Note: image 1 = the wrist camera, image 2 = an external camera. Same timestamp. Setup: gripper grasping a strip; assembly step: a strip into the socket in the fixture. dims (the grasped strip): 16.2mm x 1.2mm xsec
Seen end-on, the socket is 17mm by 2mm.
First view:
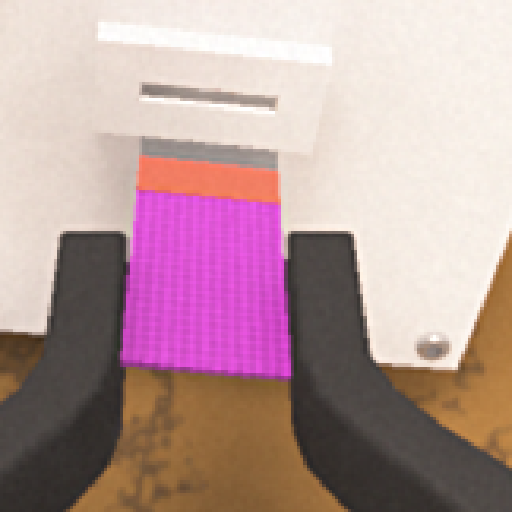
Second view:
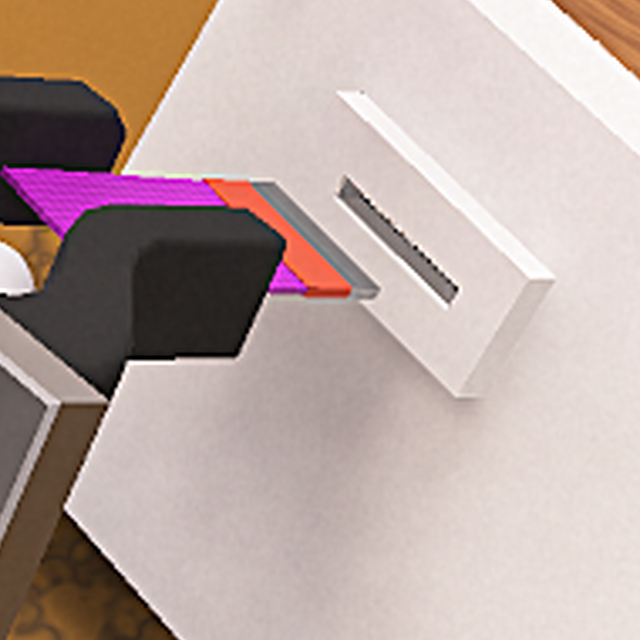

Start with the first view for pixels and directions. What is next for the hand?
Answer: It's lined up and straight, so slide it straight in.

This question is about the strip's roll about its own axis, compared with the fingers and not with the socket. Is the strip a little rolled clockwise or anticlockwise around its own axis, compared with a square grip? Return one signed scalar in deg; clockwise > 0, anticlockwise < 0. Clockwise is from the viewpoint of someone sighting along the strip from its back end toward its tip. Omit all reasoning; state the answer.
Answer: 7.1
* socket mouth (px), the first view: (208, 98)
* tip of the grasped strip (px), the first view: (209, 147)
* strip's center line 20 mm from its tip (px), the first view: (207, 259)
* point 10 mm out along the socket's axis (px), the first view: (208, 145)
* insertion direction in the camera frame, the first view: [0.00, -0.67, 0.74]
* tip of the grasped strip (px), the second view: (324, 240)
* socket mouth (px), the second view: (394, 242)
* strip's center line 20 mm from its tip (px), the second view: (178, 233)
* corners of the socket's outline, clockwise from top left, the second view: (344, 179), (456, 289), (446, 306), (334, 196)
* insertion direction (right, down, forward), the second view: [0.69, 0.07, 0.72]
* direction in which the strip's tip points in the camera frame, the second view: [0.69, 0.08, 0.72]
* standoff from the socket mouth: 10 mm
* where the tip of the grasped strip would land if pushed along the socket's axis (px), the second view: (395, 242)
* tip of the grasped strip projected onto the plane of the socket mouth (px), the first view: (209, 98)
